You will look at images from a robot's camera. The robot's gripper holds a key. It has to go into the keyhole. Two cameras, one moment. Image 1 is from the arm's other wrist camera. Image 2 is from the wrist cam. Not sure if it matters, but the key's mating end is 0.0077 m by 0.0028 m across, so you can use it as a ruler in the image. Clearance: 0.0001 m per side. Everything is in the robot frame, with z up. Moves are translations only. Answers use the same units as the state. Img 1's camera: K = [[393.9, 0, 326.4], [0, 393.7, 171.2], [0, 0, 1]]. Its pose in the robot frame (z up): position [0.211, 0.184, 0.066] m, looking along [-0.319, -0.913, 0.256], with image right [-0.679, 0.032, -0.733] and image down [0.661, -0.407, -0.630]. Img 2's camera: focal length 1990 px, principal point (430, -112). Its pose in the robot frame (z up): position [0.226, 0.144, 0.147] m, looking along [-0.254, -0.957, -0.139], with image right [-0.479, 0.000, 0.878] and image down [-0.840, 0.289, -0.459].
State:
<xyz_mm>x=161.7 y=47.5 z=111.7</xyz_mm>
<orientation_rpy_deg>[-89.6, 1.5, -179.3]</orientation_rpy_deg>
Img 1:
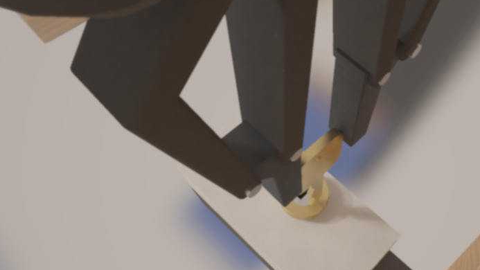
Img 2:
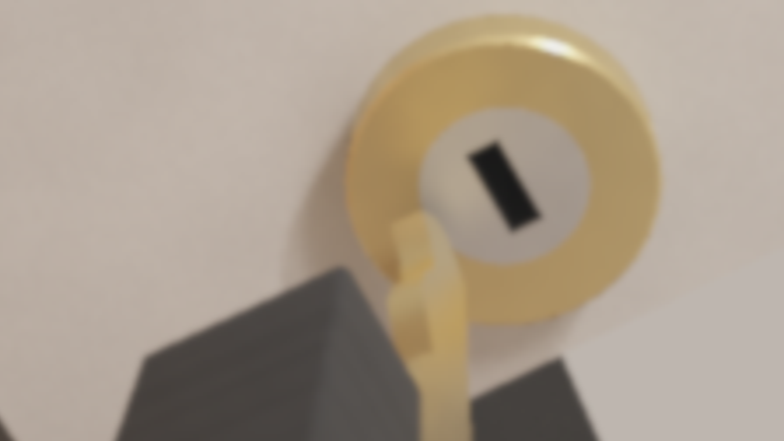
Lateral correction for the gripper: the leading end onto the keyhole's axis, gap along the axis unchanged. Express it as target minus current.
x=0.1 y=0.0 z=7.1
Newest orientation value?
[-89.6, 1.5, -179.3]
